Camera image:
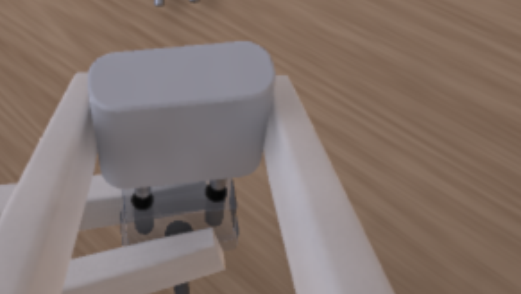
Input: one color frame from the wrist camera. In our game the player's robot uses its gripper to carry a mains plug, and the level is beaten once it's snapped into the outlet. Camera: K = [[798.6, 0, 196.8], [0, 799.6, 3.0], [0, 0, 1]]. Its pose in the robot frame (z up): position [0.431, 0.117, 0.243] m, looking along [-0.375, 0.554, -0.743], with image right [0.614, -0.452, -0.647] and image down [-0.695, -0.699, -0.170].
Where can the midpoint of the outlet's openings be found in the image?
(179, 195)
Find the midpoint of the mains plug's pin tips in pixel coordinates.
(180, 186)
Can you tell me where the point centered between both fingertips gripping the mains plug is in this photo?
(181, 110)
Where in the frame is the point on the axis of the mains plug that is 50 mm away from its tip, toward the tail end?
(181, 75)
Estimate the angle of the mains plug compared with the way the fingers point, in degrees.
61.3°
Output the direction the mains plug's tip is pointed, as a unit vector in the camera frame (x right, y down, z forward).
[-0.02, 0.63, 0.78]
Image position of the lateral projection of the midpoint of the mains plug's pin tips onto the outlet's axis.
(179, 187)
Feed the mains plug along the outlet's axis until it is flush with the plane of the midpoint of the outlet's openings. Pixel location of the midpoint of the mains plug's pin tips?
(180, 195)
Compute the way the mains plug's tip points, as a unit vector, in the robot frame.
[-0.74, 0.00, -0.67]
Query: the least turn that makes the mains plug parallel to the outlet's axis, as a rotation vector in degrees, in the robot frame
[0, 0, 0]
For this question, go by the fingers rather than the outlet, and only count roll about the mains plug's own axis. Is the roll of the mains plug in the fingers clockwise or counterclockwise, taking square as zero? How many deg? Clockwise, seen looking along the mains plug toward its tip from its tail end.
Counterclockwise, 7.0°
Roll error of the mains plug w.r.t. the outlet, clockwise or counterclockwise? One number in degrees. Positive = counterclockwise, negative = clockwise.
0.0
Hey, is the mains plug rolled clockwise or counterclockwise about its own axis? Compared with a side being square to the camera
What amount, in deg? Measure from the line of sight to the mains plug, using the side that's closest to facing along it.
Counterclockwise, 7.0°
